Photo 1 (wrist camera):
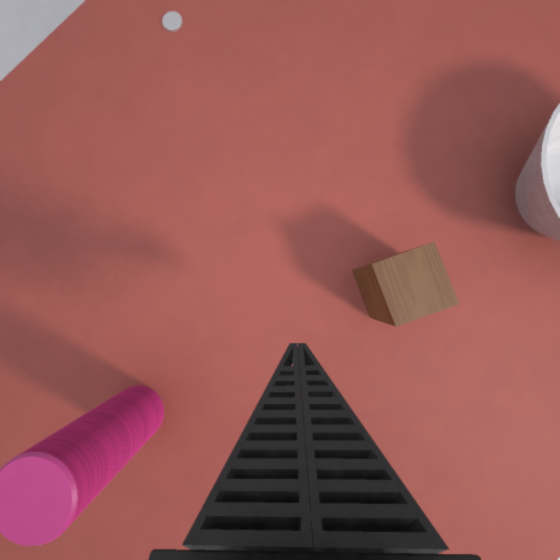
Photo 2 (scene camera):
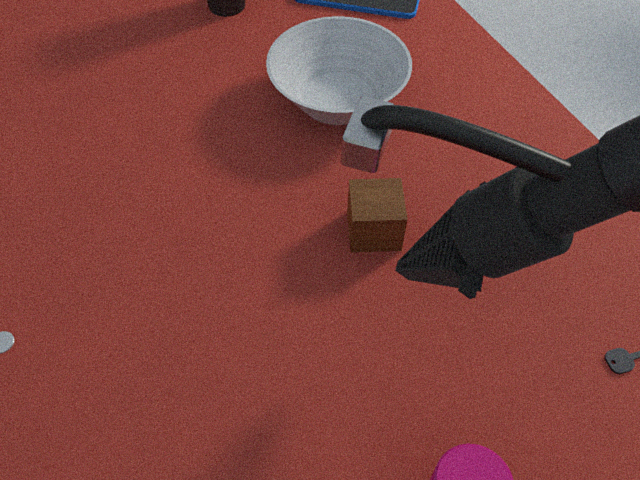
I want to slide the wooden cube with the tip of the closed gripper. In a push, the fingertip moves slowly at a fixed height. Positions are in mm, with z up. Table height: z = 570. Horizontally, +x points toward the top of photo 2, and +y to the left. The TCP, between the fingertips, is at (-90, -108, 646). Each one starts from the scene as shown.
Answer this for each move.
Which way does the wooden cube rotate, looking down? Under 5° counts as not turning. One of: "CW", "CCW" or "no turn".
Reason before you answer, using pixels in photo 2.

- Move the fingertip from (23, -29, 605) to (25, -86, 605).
Center of mass: (375, 215)
Path: (302, 191) to (365, 189)
Looking along the push, its line passes 22 mm left of the center of mass.
Pushing on the left turns it clockwise.
Answer: CW

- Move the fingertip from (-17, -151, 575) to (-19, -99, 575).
Center of mass: (375, 215)
Path: (435, 246) to (379, 248)
Looking along the push, its line passes 24 mm left of the center of mass.
Pushing on the left turns it clockwise.
Answer: CW

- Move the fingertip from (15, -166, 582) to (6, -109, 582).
Center of mass: (375, 215)
Path: (448, 214) to (388, 221)
The line of the push goes through the center of mass.
That leaves almost no lever to turn it.
Answer: no turn
